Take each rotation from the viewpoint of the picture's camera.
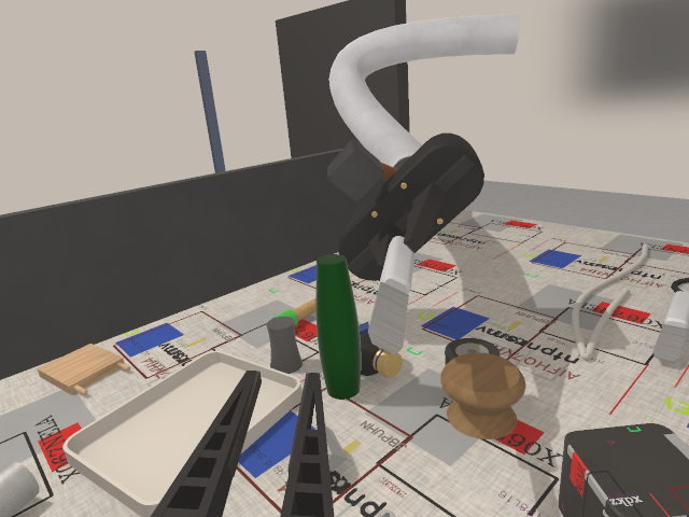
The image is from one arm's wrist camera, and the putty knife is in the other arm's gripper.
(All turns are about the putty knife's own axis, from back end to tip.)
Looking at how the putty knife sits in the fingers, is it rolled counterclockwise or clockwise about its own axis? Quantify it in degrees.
Counterclockwise, 18°

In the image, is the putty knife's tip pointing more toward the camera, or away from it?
Toward

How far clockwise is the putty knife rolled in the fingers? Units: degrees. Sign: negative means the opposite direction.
-18
